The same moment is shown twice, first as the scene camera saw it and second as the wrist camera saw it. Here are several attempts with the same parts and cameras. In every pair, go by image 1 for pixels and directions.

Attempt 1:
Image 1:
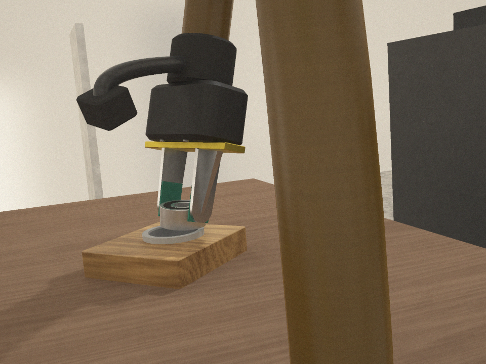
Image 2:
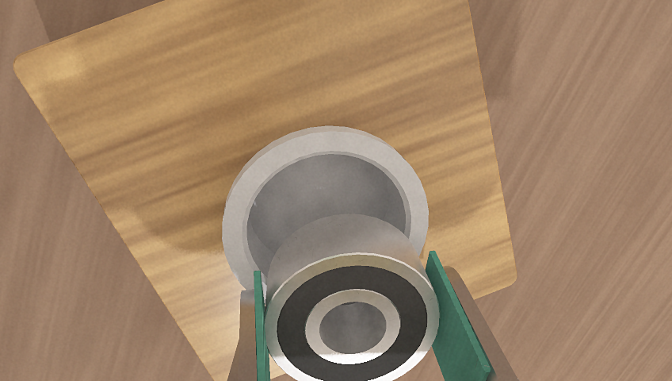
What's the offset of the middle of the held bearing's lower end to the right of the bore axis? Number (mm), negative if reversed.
+9.3
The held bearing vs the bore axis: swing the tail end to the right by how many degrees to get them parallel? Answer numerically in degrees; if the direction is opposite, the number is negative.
-4
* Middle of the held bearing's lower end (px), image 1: (183, 224)
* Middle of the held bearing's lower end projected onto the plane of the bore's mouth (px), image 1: (183, 226)

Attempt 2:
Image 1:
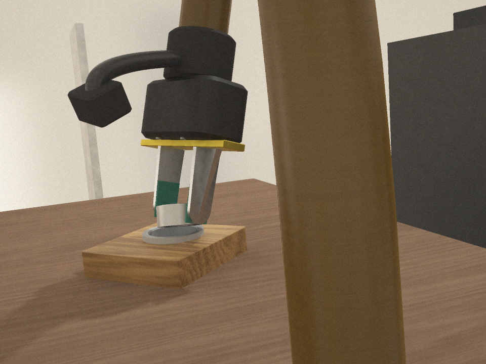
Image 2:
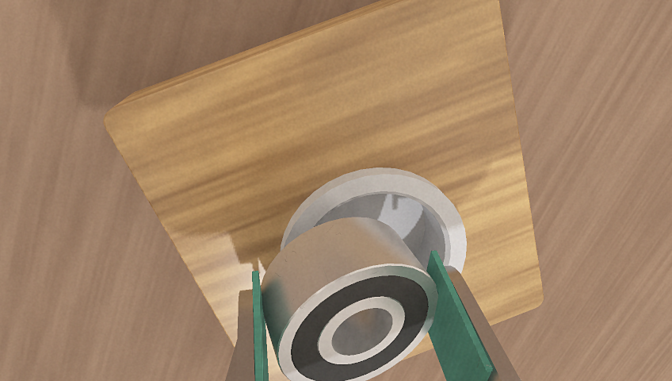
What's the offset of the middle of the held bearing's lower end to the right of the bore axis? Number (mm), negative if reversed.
+7.5
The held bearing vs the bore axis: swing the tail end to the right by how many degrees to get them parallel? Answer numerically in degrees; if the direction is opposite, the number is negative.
-2
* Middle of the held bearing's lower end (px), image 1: (181, 225)
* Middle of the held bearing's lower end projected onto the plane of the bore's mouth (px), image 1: (182, 232)

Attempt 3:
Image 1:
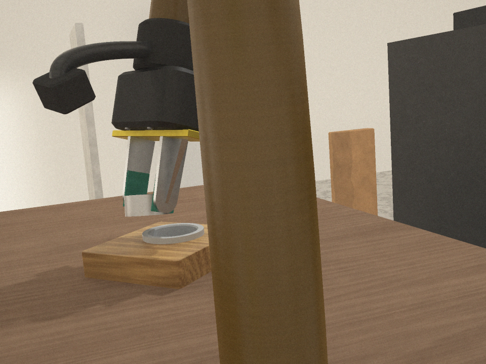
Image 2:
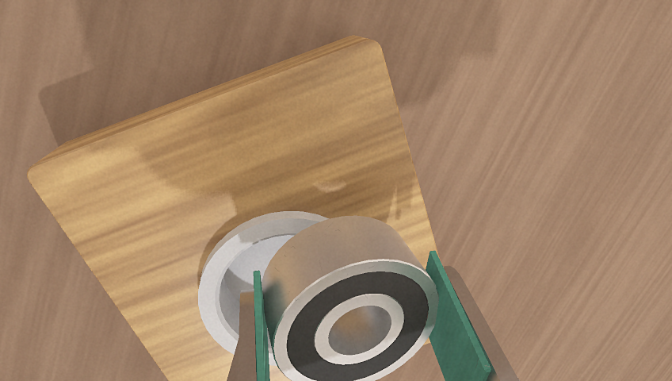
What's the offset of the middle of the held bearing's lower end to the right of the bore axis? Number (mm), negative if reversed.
-19.0
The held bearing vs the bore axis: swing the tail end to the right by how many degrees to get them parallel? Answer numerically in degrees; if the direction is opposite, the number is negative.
-2
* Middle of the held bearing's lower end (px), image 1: (149, 214)
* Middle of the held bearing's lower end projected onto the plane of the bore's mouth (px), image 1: (151, 232)

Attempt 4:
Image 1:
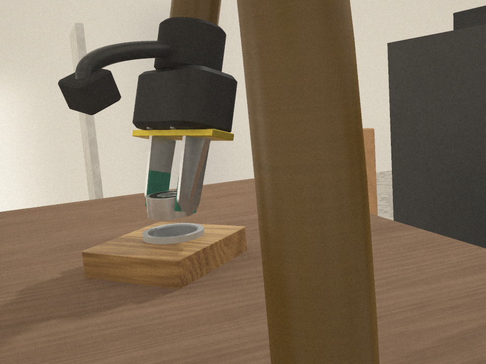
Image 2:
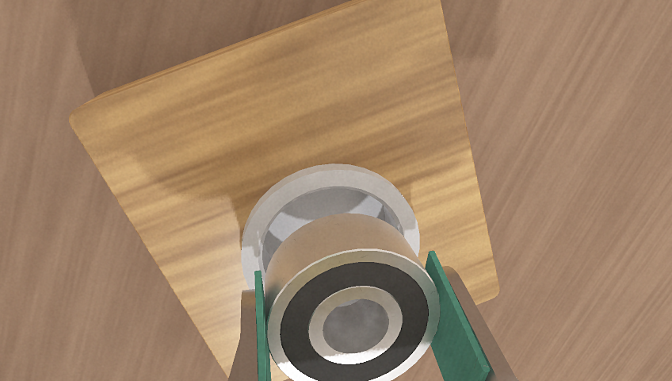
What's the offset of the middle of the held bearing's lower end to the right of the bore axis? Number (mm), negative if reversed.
0.0
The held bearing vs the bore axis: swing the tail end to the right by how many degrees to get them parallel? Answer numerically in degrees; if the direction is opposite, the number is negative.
0
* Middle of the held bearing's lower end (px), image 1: (171, 214)
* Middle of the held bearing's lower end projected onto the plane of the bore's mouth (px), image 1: (173, 230)

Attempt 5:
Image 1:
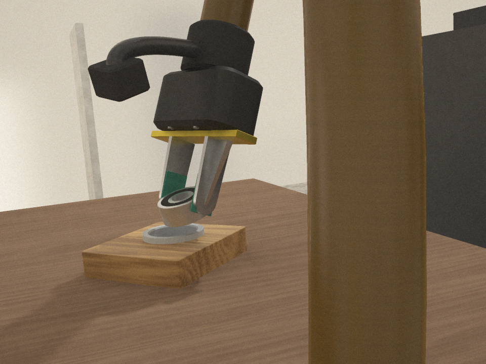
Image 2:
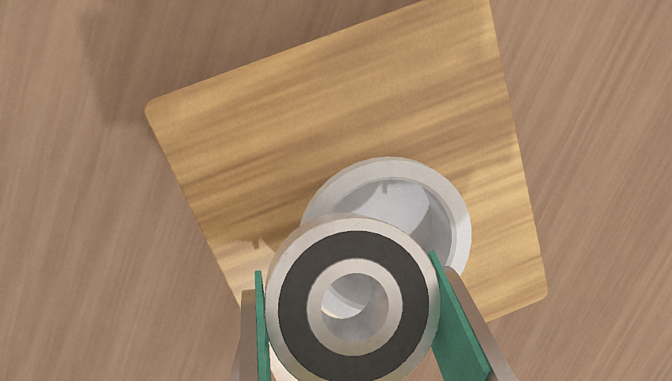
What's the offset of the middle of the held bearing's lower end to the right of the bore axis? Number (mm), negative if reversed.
+13.0
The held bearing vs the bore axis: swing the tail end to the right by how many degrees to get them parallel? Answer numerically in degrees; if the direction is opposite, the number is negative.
+13
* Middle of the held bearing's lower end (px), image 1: (187, 215)
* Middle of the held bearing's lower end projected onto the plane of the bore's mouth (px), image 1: (188, 231)
